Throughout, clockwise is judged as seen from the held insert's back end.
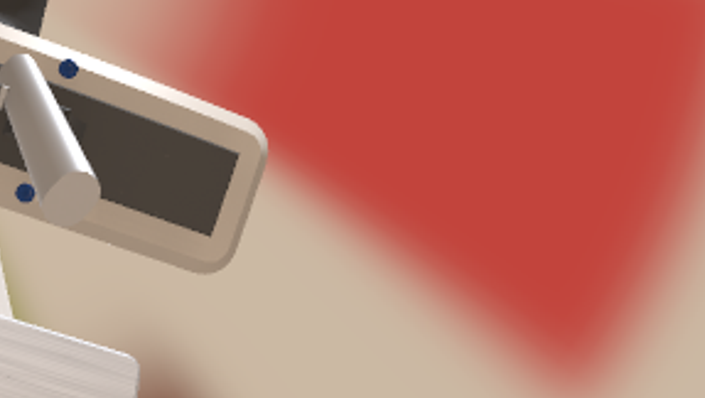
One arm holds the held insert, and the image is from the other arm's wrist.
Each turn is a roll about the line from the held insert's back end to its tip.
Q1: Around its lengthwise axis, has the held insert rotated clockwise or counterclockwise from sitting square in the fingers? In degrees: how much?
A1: 20° counterclockwise
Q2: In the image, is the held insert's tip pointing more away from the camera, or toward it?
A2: Toward
